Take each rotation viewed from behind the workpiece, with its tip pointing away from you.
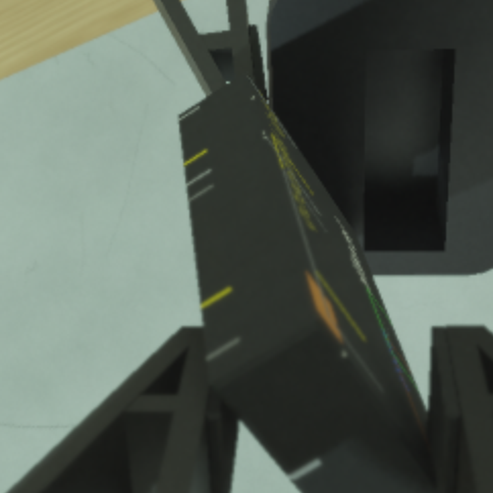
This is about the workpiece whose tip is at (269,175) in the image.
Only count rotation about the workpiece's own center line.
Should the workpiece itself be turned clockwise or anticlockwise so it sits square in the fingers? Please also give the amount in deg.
30.3° clockwise
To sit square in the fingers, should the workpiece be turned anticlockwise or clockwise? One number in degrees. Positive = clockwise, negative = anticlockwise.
30.3
